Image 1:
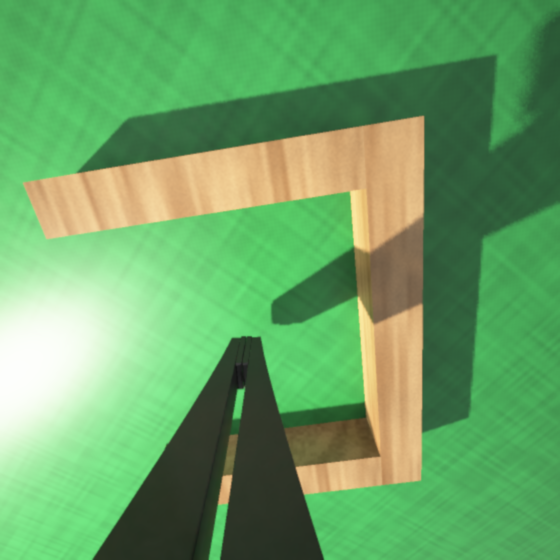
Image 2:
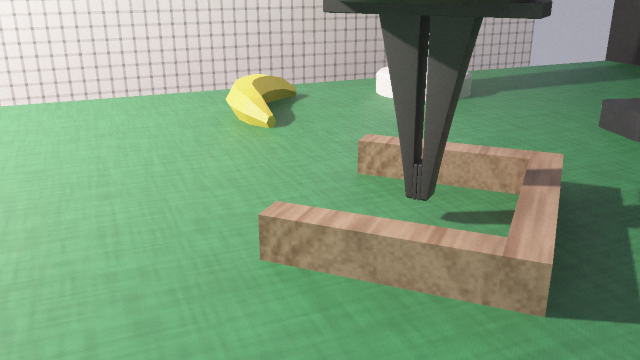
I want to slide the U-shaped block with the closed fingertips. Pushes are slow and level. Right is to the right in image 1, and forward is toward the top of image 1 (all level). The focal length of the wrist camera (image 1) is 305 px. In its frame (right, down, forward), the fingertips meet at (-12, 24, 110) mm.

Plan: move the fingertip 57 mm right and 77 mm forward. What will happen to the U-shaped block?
It slides, and turns clockwise by about 10° (seen from above).
